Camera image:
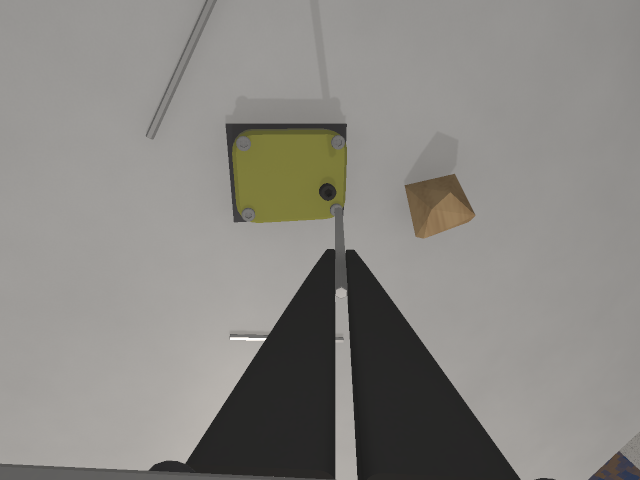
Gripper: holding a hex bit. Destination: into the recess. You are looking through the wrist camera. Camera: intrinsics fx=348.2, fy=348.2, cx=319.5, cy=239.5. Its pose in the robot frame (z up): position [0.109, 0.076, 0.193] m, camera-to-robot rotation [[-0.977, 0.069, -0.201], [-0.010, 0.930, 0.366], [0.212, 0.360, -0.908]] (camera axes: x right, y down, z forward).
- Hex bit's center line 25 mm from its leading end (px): (339, 229)
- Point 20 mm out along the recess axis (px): (339, 203)

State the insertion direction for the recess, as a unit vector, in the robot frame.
[0.00, 0.00, -1.00]

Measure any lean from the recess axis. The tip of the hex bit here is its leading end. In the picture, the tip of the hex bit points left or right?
right

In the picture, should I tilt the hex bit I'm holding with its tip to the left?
Yes
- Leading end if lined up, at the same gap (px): (338, 203)
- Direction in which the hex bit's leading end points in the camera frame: [0.04, -0.37, 0.93]

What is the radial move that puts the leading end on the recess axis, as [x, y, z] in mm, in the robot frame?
[0.2, -3.6, 0.0]

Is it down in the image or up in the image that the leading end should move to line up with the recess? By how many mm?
3.6 mm up

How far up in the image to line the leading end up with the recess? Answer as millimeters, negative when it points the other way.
3.6
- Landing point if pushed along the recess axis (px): (328, 200)

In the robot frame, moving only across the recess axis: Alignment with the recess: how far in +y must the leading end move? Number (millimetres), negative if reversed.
-3.6
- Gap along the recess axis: 18.7 mm
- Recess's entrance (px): (328, 193)

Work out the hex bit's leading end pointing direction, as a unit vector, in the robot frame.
[-0.25, 0.00, -0.97]

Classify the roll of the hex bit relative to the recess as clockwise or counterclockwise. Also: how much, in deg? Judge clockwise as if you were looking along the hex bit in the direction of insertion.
Hard to tell from this view: probably between 6.0° clockwise and 26.0° counterclockwise. A closer look or another angle would help.
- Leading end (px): (338, 210)
